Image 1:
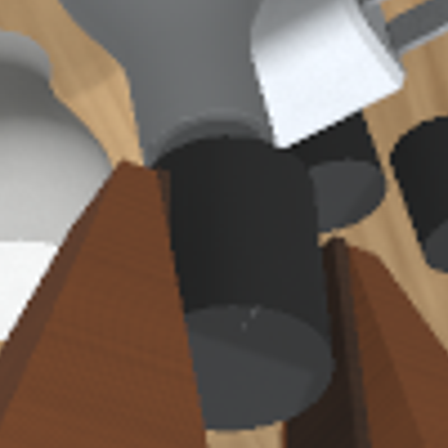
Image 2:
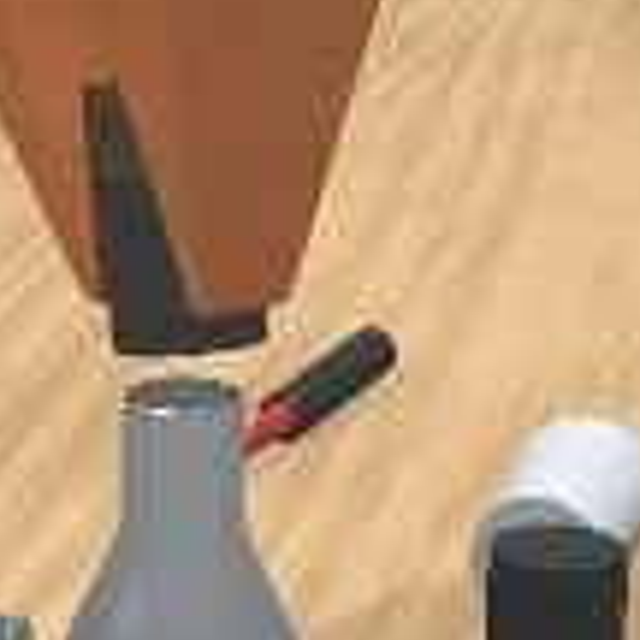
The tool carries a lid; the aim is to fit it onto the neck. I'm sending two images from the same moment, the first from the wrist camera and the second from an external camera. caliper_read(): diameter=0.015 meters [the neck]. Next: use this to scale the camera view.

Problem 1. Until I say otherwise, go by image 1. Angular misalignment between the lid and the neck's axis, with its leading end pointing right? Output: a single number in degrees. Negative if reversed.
8
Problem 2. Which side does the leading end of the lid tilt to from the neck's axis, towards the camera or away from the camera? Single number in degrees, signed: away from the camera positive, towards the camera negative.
7
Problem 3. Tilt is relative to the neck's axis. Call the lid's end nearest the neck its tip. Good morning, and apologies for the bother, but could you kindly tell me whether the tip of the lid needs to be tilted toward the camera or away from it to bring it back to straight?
Toward
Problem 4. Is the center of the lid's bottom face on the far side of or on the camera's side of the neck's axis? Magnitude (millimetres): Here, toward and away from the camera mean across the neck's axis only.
0.3 mm to the camera's side
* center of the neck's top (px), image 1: (210, 157)
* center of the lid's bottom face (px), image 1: (226, 197)
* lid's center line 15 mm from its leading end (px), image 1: (230, 309)
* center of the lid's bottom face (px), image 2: (190, 345)
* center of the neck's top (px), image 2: (184, 394)
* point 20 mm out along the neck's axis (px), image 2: (186, 237)
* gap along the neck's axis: 6.2 mm
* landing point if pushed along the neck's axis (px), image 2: (190, 393)
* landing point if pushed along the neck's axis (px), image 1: (216, 154)
